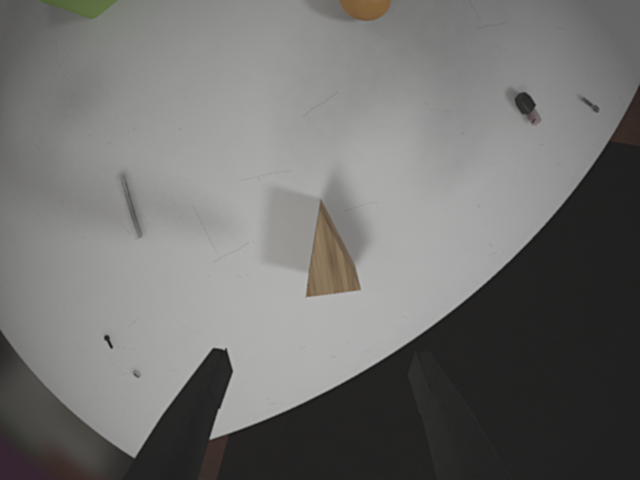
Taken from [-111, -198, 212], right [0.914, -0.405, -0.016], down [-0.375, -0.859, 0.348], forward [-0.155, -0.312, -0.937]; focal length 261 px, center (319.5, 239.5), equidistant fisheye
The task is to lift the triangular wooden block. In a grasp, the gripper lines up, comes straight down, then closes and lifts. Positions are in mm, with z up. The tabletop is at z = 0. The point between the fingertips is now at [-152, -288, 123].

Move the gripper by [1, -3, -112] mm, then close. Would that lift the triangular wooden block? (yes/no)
yes
